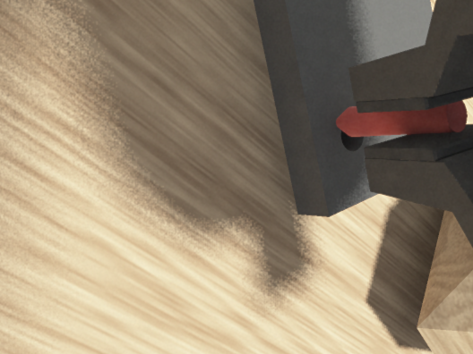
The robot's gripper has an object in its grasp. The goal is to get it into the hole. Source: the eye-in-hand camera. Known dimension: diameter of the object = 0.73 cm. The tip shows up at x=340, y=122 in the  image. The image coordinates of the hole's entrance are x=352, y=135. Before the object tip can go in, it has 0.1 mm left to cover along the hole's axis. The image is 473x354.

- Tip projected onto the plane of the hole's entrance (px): x=339, y=122
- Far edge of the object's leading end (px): x=344, y=122
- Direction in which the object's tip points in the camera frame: [-0.72, 0.07, 0.69]
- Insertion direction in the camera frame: [-0.72, 0.07, 0.69]
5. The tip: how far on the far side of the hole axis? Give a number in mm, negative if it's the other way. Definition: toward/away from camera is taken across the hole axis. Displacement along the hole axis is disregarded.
-4
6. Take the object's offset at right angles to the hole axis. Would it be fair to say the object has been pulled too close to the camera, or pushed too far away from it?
pulled
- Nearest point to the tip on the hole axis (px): x=352, y=135
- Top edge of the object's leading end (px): x=339, y=116
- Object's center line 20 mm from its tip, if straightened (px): x=402, y=118
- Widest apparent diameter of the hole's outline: 32 px
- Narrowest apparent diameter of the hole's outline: 22 px
